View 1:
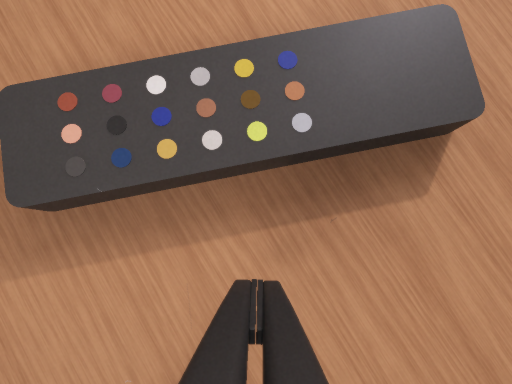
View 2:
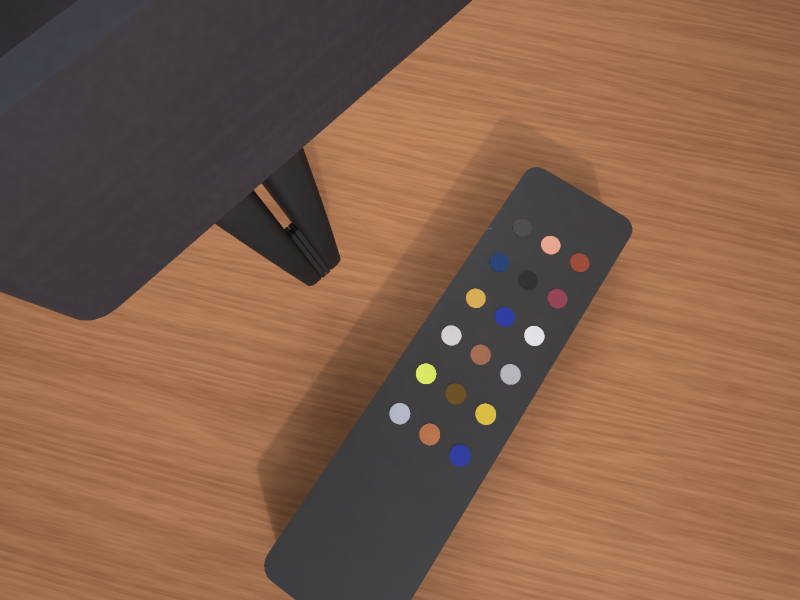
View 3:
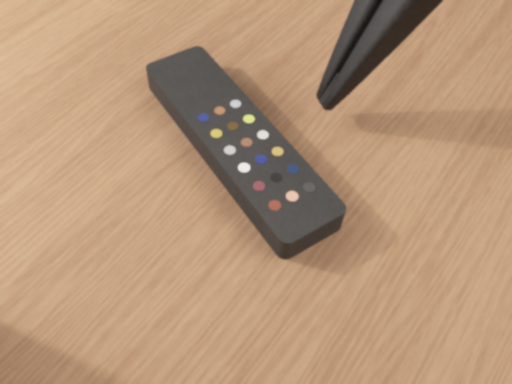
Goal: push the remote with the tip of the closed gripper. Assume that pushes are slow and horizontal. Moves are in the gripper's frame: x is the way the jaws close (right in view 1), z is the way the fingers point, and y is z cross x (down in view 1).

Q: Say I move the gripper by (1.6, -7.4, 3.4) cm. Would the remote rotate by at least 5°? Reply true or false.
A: true
